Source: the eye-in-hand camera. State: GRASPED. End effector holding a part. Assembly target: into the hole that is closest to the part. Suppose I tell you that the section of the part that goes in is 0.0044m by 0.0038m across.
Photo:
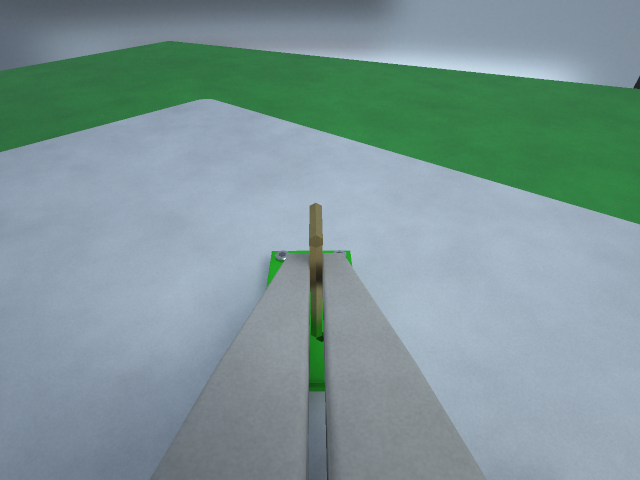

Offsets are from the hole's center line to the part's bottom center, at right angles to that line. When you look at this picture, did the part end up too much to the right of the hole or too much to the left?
left

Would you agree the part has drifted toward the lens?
Yes

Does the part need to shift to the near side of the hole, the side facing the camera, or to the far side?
far

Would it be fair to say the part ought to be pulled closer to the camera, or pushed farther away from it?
pushed
